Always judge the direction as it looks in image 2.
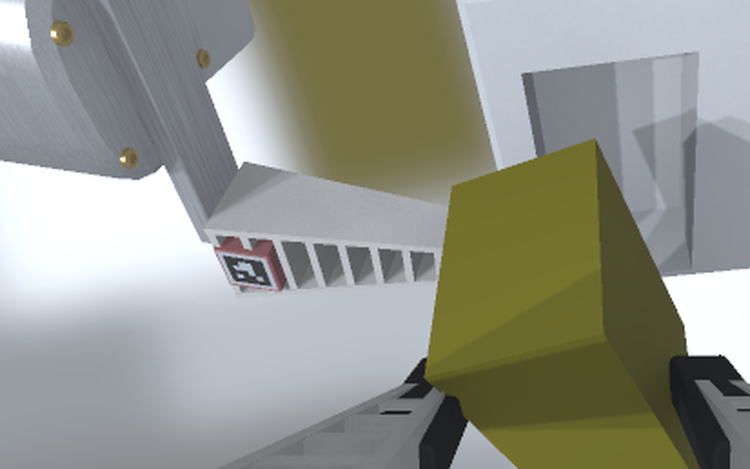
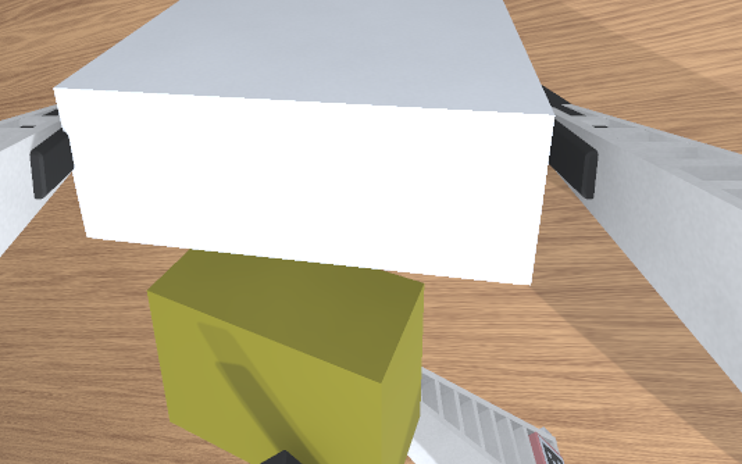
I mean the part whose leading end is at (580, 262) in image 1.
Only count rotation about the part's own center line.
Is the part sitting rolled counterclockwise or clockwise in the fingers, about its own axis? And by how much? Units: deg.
Clockwise, 22°
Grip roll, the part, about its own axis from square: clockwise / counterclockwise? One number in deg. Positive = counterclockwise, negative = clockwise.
-22
